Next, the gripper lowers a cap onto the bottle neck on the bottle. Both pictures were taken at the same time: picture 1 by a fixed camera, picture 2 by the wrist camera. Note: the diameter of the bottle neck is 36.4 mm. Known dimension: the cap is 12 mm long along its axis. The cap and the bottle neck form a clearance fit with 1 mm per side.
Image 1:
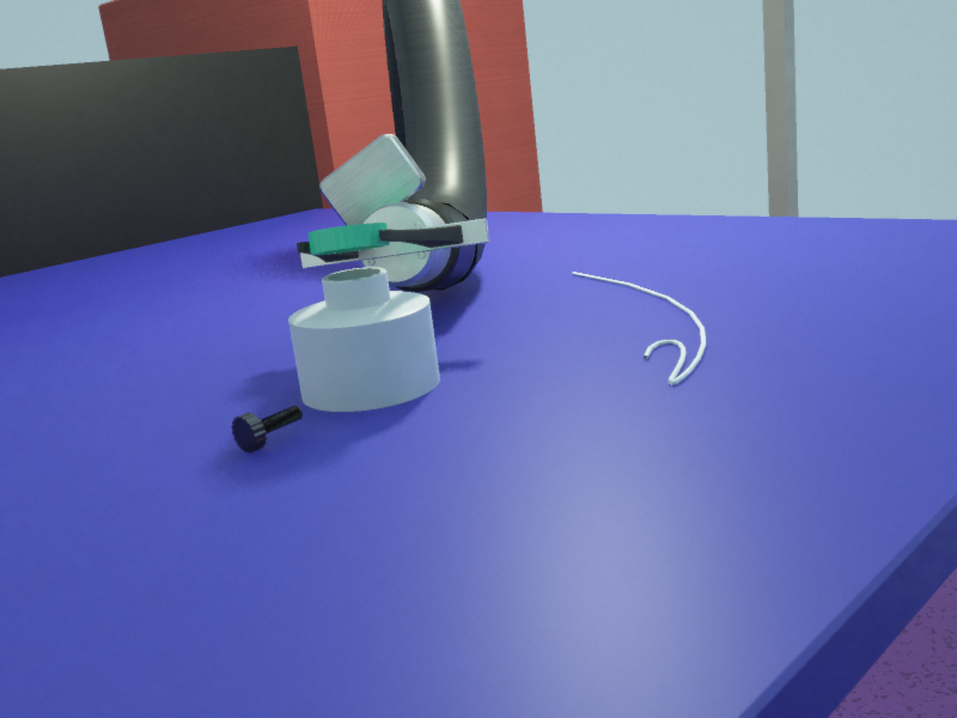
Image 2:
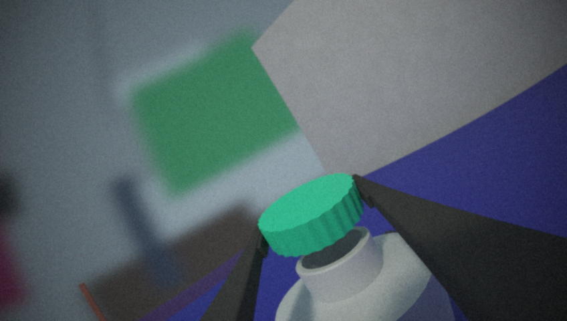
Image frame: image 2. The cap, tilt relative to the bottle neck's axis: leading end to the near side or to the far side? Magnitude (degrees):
12° to the far side
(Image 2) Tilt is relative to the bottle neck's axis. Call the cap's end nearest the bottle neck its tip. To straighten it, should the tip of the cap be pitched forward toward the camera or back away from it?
The tip should be pitched forward toward the camera.
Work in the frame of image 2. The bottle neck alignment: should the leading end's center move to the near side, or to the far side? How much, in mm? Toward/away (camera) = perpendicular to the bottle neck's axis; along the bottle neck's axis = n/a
0.1 mm to the far side
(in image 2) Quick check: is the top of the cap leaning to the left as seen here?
No.
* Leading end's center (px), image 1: [350, 249]
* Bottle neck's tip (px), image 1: [354, 274]
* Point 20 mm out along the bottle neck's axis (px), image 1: [348, 238]
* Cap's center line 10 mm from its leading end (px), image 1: [347, 231]
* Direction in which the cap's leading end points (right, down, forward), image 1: [0.13, 0.99, 0.08]
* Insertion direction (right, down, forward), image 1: [0.11, 0.95, 0.28]
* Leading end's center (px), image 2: [316, 222]
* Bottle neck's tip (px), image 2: [331, 248]
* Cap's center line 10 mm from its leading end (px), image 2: [306, 203]
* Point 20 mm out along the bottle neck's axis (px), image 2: [309, 210]
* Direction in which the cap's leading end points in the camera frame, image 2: [0.46, 0.87, 0.15]
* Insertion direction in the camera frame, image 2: [0.49, 0.87, -0.05]
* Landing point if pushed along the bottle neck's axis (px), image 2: [331, 248]
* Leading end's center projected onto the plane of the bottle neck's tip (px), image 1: [354, 274]
